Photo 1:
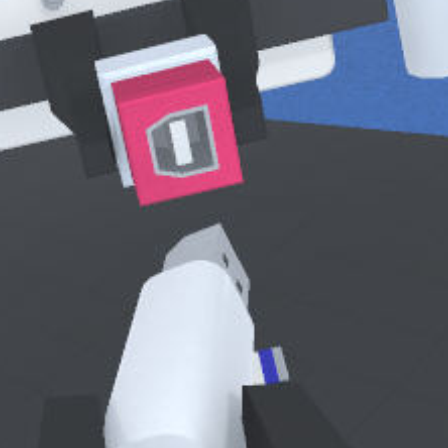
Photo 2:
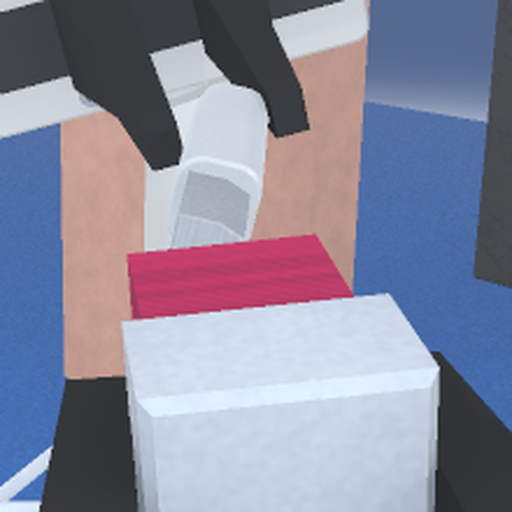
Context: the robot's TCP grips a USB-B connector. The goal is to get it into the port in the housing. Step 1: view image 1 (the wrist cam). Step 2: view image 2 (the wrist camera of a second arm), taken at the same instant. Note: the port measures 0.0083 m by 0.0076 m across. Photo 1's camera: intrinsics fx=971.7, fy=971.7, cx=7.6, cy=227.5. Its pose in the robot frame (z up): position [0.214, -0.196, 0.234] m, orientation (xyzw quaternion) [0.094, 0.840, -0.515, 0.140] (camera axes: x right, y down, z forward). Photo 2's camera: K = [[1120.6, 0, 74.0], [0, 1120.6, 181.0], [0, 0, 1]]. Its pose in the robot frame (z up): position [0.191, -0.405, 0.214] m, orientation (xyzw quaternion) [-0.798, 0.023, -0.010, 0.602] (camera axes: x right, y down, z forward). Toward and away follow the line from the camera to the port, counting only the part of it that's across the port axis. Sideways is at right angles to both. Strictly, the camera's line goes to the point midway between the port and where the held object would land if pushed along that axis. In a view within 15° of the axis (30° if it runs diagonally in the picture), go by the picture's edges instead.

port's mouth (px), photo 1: [181, 144]
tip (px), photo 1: [205, 262]
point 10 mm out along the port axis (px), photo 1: [193, 166]
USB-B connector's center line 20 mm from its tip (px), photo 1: [190, 350]
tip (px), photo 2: [204, 255]
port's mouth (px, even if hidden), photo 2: [224, 329]
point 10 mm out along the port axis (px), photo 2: [204, 274]
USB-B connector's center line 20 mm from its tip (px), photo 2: [218, 181]
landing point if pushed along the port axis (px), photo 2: [254, 390]
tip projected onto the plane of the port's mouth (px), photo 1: [174, 188]
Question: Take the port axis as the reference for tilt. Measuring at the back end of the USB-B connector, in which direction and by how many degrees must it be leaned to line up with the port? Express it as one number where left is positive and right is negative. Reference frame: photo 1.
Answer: -13.4°
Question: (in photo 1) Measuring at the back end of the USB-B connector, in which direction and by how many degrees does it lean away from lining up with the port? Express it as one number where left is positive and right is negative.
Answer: +13.4°
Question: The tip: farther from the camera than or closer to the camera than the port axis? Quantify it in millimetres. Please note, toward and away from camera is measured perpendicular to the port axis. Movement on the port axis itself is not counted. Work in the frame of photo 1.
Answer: 5.4 mm farther
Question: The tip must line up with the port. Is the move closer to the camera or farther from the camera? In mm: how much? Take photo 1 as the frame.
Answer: 5.4 mm closer
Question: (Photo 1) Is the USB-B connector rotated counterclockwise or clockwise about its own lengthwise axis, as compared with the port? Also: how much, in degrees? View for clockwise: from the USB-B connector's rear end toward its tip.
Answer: 15.0 degrees counterclockwise
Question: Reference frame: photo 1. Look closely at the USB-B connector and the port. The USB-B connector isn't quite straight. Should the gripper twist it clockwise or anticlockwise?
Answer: clockwise
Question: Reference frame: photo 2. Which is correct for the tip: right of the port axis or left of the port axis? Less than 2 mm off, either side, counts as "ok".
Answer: ok
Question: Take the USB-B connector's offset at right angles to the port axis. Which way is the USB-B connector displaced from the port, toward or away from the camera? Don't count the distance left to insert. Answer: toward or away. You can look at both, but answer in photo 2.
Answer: away
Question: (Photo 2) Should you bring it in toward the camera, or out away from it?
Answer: In toward the camera
